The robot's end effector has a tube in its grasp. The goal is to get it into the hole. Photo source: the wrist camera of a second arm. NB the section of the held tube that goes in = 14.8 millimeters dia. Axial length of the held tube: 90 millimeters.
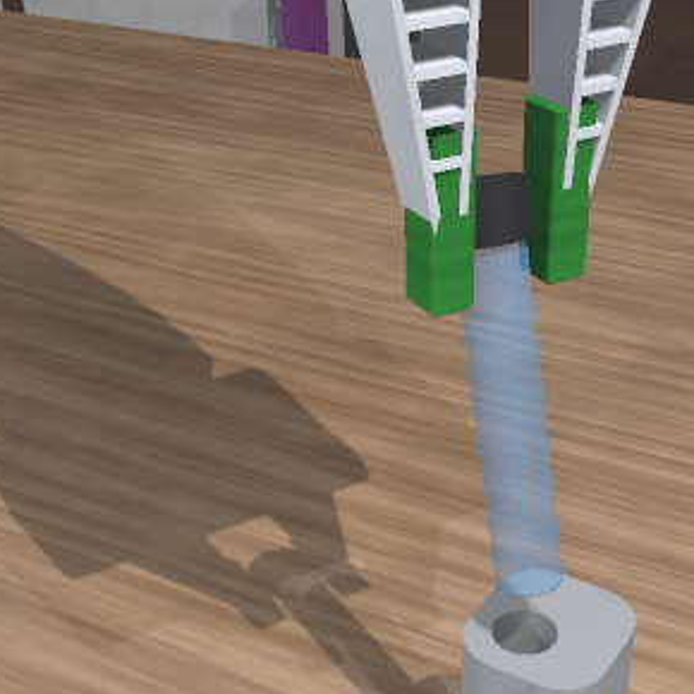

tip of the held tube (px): x=529, y=584
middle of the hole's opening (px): x=524, y=632
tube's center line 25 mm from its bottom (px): x=517, y=481
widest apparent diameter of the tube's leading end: 59 px
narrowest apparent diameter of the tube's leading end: 26 px
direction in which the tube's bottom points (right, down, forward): [0.14, 0.93, 0.34]
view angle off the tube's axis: 64 degrees
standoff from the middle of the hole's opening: 15.1 mm
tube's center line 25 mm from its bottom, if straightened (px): x=534, y=493
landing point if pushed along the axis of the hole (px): x=527, y=634

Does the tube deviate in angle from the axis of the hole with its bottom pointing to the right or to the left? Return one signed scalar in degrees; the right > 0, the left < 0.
9

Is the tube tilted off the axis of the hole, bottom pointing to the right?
yes

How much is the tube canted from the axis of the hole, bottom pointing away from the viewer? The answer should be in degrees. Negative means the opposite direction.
-13
